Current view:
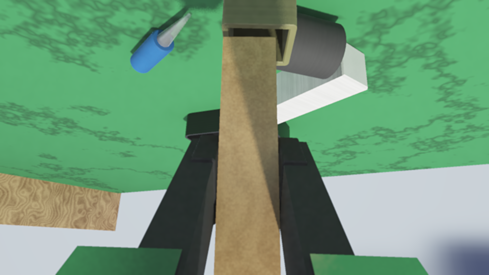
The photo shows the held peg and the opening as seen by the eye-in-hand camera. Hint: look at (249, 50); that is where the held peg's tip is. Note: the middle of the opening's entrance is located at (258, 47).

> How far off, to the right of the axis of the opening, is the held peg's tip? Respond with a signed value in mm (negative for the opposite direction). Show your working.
Tip at (249, 50), opening at (258, 47)
Gap along the axis ≈ 2.7 mm
Pushed straight in, it lands at (249, 45)
Its miss has a component of 8.9 px left
Scale that way ≈ 2.28 px/mm
Offset = 8.9 / 2.28 = 3.9 mm
So: -3.9
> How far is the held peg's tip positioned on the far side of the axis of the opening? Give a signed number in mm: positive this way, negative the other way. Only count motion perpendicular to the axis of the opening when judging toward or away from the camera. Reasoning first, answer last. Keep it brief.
Tip at (249, 50), opening at (258, 47)
Gap along the axis ≈ 2.7 mm
Pushed straight in, it lands at (249, 45)
Its miss has a component of 1.5 px to the near side
Scale that way ≈ 1.35 px/mm
Offset = 1.5 / 1.35 = 1.1 mm
So: -1.1
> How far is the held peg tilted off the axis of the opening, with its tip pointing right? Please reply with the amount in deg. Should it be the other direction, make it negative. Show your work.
Tip at (249, 50)
50 mm back along its center line: (248, 162)
If it were straight, that would be at (245, 162)
The difference has a component of 2.7 px right
At about 2.61 px/mm, that's 2.7 / 2.61 = 1.0 mm
Its back end leans asin(1.0 / 50) = 1° that way, so its tip points left
So: -1
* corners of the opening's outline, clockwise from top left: (229, 28), (289, 30), (282, 62), (231, 61)
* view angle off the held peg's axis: 56°
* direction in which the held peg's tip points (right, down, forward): [0.01, -0.95, 0.32]
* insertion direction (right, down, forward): [0.03, -0.95, 0.32]
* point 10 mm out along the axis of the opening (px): (257, 66)
